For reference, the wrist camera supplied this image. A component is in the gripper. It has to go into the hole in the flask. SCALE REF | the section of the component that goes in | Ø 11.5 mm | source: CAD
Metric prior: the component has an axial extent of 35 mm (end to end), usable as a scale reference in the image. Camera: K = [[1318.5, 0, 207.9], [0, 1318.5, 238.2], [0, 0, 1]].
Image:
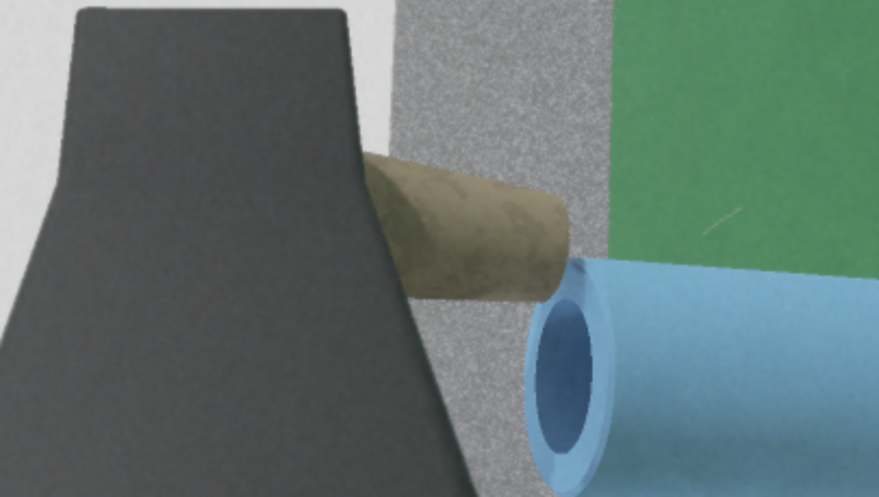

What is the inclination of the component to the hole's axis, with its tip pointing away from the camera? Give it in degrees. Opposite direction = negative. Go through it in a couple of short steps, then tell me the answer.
Tip at [545, 248]
10 mm back along its center line: [423, 232]
If it were straight, that would be at [419, 238]
The difference has a component of 2.4 px towards the camera
At about 3.32 px/mm, that's 2.4 / 3.32 = 0.7 mm
Its tail end leans asin(0.7 / 10) = 4° that way, so its tip points away from the camera
=> 4
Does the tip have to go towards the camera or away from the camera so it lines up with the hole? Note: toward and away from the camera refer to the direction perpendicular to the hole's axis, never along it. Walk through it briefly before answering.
Tip at [545, 248], hole at [562, 375]
Gap along the axis ≈ 2.3 mm
Pushed straight in, it lands at [573, 250]
Its miss has a component of 4.1 px towards the camera
Scale that way ≈ 4.67 px/mm
Offset = 4.1 / 4.67 = 0.9 mm
=> Away
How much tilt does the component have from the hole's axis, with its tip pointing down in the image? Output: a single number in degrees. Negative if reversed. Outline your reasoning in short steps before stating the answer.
Tip at [545, 248]
10 mm back along its center line: [423, 232]
If it were straight, that would be at [419, 238]
The difference has a component of 6.1 px up in the image
At about 12.99 px/mm, that's 6.1 / 12.99 = 0.5 mm
Its tail end leans asin(0.5 / 10) = 3° that way, so its tip points down in the image
=> 3
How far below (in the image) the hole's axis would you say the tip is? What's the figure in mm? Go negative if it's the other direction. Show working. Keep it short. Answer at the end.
Tip at [545, 248], hole at [562, 375]
Gap along the axis ≈ 2.3 mm
Pushed straight in, it lands at [573, 250]
Its miss has a component of 125.9 px up in the image
Scale that way ≈ 12.8 px/mm
Offset = 125.9 / 12.8 = 9.8 mm
=> -9.8
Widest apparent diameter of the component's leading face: 110 px
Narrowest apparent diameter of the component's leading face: 45 px
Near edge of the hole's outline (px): [592, 381]
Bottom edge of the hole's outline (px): [557, 454]
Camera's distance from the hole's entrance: 10.8 cm
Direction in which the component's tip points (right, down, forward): [0.98, 0.12, 0.16]
